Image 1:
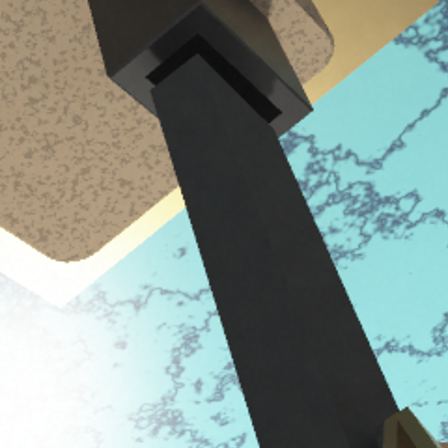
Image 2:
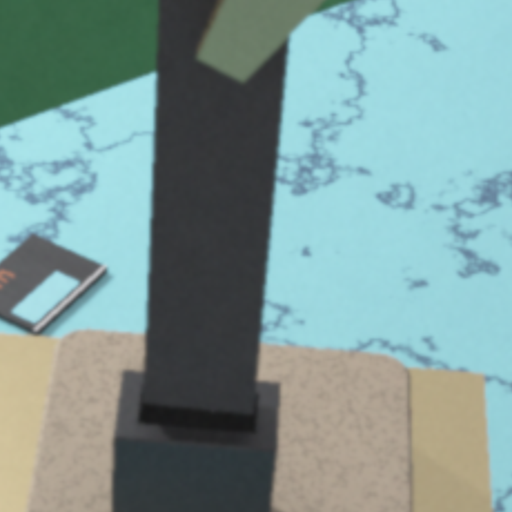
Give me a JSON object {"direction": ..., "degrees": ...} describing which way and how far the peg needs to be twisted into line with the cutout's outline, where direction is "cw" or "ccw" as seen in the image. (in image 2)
{"direction": "ccw", "degrees": 2}
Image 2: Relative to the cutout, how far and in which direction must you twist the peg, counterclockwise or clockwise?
Twist it 2° counterclockwise.
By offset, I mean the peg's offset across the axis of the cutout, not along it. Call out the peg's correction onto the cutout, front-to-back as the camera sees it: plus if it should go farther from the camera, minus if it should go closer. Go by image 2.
-1 mm
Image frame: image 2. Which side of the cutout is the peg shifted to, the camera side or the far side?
The far side, 1 mm.
